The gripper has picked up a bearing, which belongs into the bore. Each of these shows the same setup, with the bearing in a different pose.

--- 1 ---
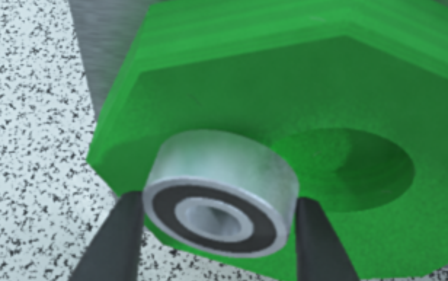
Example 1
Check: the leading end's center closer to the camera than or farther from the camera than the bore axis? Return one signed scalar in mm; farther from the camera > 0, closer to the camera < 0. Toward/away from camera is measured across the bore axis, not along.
+1
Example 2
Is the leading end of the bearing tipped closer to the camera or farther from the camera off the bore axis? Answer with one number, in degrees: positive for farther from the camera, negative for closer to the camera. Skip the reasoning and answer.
0

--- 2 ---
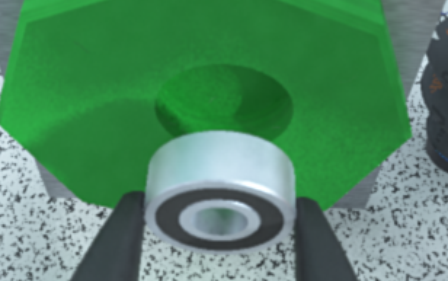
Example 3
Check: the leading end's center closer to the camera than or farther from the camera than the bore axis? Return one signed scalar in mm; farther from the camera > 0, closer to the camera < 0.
0
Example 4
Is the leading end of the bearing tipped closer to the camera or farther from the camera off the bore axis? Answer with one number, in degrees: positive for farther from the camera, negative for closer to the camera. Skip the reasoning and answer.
0

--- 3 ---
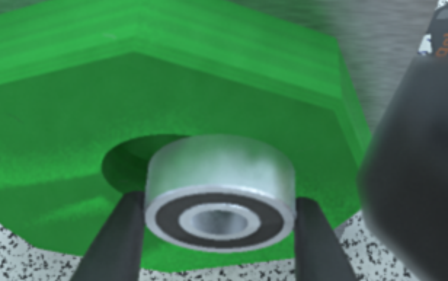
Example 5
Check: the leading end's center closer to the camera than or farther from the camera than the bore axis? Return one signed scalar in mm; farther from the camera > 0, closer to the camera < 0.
-1
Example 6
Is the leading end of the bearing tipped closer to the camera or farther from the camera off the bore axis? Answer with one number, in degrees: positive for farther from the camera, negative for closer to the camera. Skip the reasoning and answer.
0

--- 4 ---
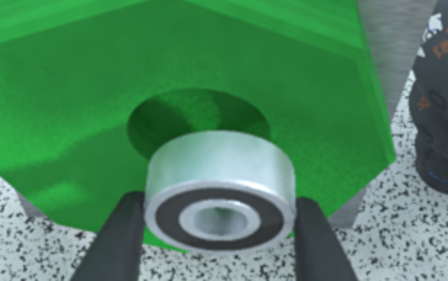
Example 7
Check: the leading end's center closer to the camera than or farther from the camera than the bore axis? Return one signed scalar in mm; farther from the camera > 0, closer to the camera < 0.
+1
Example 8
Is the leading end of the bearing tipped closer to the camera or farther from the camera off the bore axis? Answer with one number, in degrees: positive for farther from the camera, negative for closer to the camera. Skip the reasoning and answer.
0

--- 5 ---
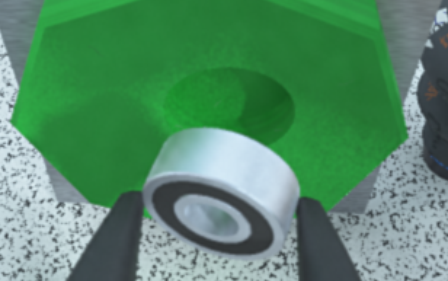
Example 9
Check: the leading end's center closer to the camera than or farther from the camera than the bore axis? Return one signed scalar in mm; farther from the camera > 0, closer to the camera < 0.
-4
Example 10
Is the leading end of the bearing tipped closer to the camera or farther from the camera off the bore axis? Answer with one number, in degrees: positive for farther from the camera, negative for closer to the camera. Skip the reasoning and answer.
-1
